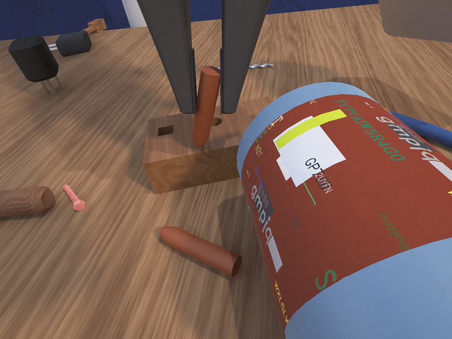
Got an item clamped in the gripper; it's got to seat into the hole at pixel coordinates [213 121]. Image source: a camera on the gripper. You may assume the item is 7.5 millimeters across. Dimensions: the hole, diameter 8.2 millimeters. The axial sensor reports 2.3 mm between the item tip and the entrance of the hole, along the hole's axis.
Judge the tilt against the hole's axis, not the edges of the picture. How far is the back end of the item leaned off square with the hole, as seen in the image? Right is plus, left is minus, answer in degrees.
19°
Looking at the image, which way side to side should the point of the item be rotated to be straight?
Right
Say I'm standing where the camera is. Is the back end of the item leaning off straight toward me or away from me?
Toward
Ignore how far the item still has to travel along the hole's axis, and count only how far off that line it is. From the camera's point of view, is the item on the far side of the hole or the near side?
The near side
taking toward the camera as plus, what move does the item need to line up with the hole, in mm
-20.3 mm
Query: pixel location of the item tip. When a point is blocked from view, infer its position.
(199, 144)
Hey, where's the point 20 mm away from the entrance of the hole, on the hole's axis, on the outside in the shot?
(206, 83)
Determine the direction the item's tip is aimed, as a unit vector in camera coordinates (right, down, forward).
[-0.20, 0.71, 0.68]
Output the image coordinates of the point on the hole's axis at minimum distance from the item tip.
(212, 117)
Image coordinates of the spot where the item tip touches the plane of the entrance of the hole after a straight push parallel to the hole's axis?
(200, 148)
